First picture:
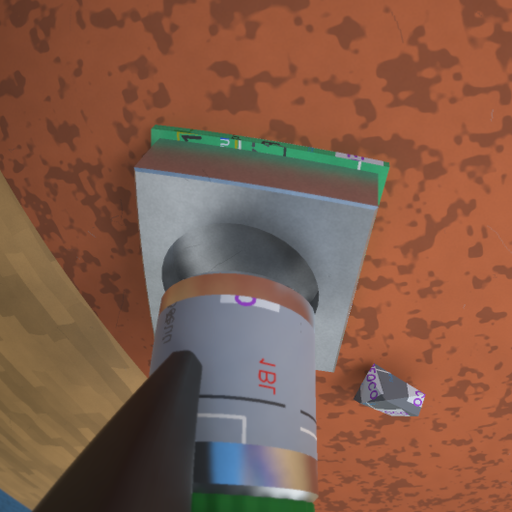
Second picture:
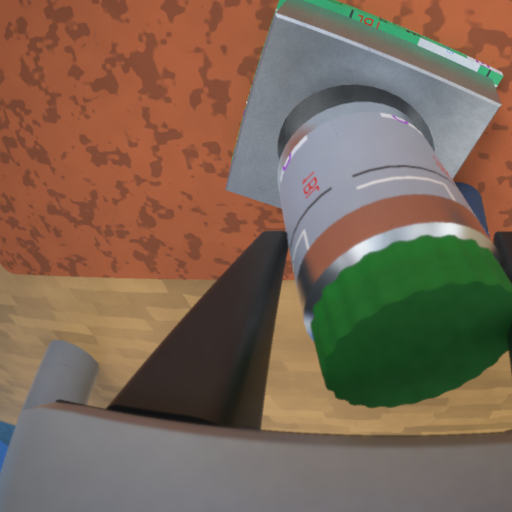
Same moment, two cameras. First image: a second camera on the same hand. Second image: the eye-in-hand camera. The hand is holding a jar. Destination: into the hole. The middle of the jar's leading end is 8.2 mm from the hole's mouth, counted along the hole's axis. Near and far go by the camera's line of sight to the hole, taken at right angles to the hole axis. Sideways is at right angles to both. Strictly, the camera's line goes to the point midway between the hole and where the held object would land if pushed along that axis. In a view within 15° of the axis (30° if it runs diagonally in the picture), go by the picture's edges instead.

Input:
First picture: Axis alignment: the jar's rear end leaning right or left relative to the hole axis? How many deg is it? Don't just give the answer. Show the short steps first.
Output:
Leading end at (237, 310)
50 mm back along its center line: (228, 488)
If it were straight, that would be at (198, 469)
The difference has a component of 35.4 px right
At about 4.26 px/mm, that's 35.4 / 4.26 = 8.3 mm
Its rear end leans asin(8.3 / 50) = 10° that way, so its leading end points left
Answer: 10 degrees right
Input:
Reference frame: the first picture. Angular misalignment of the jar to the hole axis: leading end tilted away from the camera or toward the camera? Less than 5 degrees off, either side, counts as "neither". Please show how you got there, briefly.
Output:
If it were straight, the jar would be seen about 47° from end-on
It's seen about 62° from end-on
Its rear end leans 62 - 47 = 15° away from the camera, so its leading end points toward the camera
Answer: Toward
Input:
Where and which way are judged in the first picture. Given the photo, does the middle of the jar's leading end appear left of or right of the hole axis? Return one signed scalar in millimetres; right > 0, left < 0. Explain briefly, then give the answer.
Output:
Leading end at (237, 310), hole at (238, 291)
Gap along the axis ≈ 8.2 mm
Pushed straight in, it lands at (243, 290)
Its miss has a component of 4.7 px right
Scale that way ≈ 3.3 px/mm
Offset = 4.7 / 3.3 = 1.4 mm
Answer: 1.4
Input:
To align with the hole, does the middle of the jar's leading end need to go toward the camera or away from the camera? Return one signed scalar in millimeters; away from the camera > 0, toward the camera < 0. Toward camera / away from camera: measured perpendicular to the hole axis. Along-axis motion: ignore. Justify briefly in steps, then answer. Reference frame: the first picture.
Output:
The first picture: leading end at (237, 310), hole at (238, 291)
The second picture: leading end at (352, 167), hole at (355, 156)
Let g be the gap along the axis, d the offset away from the first picture's camera, and s the offset to the right in the first picture
s ≈ 1.4 mm
In the first picture it looks 5.1 mm out along the axis: 0.7 g + 0.71 d - 0.01 s = 5.1
In the second picture it looks -0.3 mm across the axis (right is positive): 0.91 d + 0.42 s = -0.3
Solving: g = 8.3 mm, d = -1.0 mm
Answer: 1.0
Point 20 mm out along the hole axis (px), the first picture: (223, 341)
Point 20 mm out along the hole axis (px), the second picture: (349, 197)
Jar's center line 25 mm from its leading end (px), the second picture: (374, 222)
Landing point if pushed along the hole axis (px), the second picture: (355, 151)
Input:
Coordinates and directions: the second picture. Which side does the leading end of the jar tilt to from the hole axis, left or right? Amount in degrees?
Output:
17 degrees left
